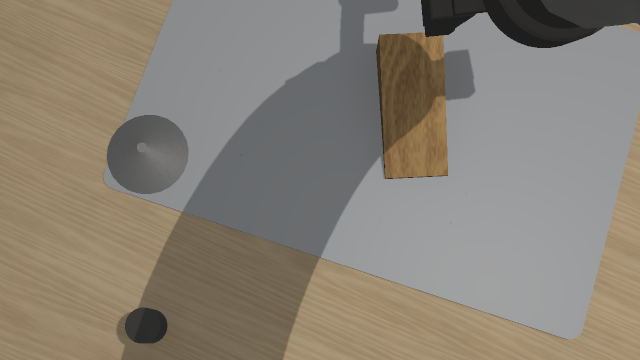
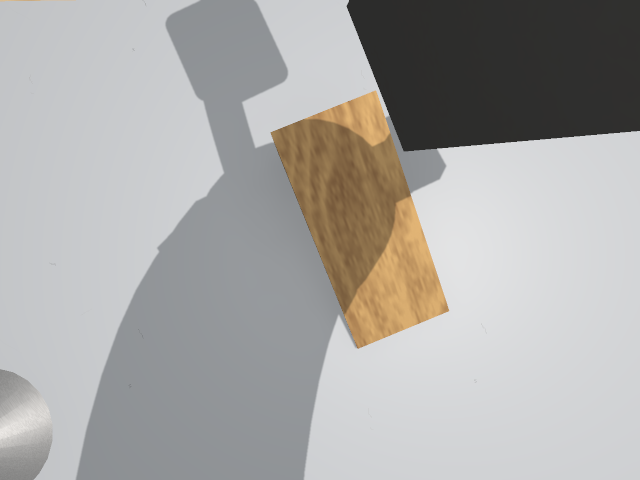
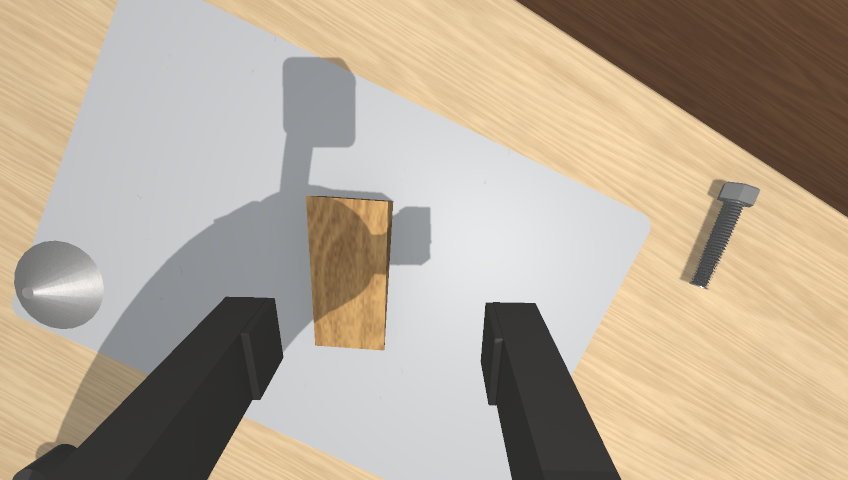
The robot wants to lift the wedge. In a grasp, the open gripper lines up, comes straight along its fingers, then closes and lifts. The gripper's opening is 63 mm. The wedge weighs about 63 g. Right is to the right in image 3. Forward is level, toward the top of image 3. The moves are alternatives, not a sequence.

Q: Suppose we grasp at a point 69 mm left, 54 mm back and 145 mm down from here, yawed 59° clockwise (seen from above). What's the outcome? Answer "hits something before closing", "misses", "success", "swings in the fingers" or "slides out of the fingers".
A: misses

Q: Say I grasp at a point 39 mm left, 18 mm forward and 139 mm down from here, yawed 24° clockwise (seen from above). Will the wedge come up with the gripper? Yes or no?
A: No

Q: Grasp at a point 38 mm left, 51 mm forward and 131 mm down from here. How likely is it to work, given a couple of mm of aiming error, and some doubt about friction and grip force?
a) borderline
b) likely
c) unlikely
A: a

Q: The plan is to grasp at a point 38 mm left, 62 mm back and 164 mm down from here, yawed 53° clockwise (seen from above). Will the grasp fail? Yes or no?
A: Yes

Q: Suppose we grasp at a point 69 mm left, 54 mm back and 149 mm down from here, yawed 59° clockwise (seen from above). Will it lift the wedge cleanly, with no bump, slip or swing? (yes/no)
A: no

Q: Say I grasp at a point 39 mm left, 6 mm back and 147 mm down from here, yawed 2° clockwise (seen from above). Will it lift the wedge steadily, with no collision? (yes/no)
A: yes
